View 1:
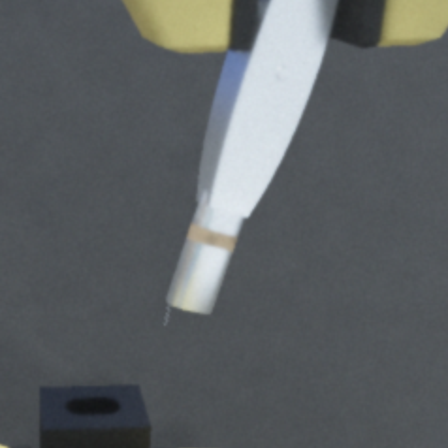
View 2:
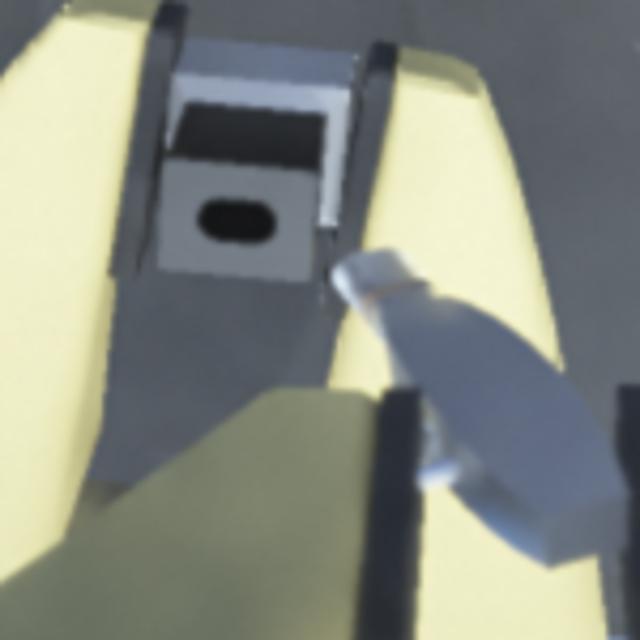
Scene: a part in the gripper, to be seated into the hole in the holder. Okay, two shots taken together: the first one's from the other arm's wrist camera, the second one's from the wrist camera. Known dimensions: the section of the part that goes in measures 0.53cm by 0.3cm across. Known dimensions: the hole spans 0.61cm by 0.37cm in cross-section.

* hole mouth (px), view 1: (93,406)
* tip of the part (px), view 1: (188,307)
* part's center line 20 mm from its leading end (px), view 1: (250,125)
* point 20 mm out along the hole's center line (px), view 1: (97,231)
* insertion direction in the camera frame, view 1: [-0.02, 0.92, 0.39]
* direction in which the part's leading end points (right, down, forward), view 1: [-0.29, 0.93, 0.21]
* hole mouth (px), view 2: (237,221)
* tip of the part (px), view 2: (371,269)
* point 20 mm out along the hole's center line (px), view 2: (203,351)
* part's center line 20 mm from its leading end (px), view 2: (458,375)
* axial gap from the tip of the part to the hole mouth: 0.011 m
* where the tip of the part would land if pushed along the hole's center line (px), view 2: (377,206)
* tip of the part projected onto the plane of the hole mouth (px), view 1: (182,393)

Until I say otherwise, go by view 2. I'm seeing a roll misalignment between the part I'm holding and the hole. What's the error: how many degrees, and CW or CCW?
13° CCW

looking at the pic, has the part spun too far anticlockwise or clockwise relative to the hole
anticlockwise

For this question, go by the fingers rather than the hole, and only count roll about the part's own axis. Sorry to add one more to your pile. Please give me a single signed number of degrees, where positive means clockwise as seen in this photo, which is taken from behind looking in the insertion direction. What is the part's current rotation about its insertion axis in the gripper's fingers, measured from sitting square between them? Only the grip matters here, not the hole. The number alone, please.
-8

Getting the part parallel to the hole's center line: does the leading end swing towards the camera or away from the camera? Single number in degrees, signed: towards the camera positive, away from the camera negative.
10

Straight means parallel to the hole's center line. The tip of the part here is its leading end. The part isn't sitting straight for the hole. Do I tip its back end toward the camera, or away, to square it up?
Away

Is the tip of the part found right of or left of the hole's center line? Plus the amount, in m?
0.010 m right

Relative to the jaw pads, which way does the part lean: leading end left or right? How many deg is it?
19° left

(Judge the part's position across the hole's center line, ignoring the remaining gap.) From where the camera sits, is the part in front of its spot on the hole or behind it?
in front

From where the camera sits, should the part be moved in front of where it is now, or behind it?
behind

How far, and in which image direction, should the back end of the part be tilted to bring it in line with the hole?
16° to the left

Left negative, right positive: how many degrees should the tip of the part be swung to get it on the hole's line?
16°

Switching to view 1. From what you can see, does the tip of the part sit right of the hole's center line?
yes

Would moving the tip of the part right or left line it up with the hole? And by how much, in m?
0.010 m left

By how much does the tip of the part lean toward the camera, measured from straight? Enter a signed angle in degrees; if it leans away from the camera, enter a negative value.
11°
